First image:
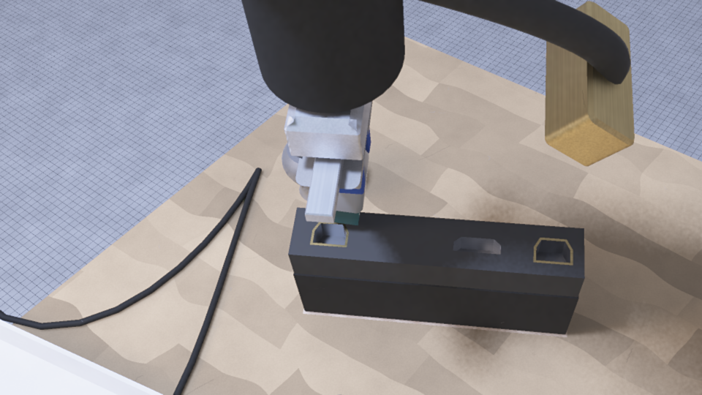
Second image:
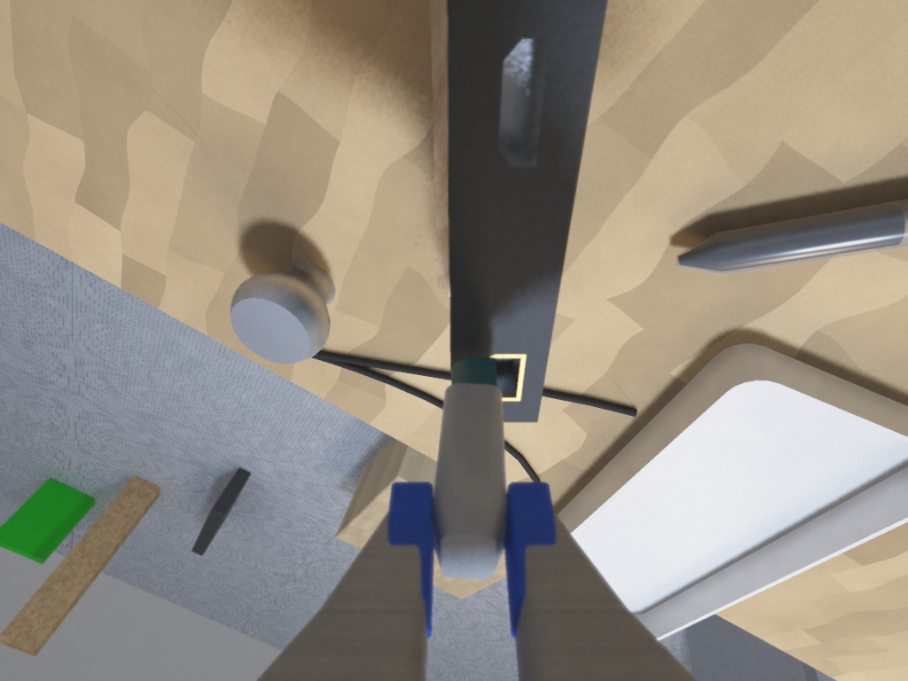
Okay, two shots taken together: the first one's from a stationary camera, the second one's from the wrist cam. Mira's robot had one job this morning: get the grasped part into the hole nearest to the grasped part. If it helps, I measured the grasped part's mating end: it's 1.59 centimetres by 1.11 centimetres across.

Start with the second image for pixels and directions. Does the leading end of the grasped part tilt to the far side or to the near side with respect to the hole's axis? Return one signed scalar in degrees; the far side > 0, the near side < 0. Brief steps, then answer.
If it were straight, the grasped part would be seen about 45° from end-on
It's seen about 38° from end-on
Its back end leans 45 - 38 = 7° to the near side, so its leading end points to the far side
=> +7

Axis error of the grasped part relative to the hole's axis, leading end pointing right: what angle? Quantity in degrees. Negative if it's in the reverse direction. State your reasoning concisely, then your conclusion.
Leading end at (473, 380)
50 mm back along its center line: (468, 546)
If it were straight, that would be at (481, 564)
The difference has a component of 11.0 px left
At about 5.31 px/mm, that's 11.0 / 5.31 = 2.1 mm
Its back end leans asin(2.1 / 50) = 2° that way, so its leading end points right
=> +2

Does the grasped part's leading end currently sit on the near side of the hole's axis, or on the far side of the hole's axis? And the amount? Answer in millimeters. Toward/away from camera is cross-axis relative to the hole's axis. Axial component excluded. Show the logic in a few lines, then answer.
The second image: leading end at (473, 380), hole at (499, 378)
The first image: leading end at (343, 214), hole at (330, 233)
Let g be the gap along the axis, d the offset away from the second image's camera, and s the offset to the right in the second image
s ≈ -7.1 mm
In the second image it looks -0.1 mm out along the axis: 0.7 g + 0.71 d + 0.03 s = -0.1
In the first image it looks 8.5 mm across the axis (right is positive): -0.97 d - 0.23 s = 8.5
Solving: g = 7.3 mm, d = -7.1 mm
=> near side, 7.1 mm

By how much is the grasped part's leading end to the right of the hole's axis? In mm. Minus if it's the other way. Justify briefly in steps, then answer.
Leading end at (473, 380), hole at (499, 378)
Gap along the axis ≈ 7.3 mm
Pushed straight in, it lands at (472, 362)
Its miss has a component of 24.9 px left
Scale that way ≈ 3.51 px/mm
Offset = 24.9 / 3.51 = 7.1 mm
=> -7.1
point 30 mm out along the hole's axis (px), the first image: (323, 203)
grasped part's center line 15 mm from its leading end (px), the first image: (344, 197)
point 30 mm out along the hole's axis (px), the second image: (507, 465)
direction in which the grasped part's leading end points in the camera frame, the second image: [0.05, -0.55, 0.84]
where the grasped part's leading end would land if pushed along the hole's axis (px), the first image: (344, 221)
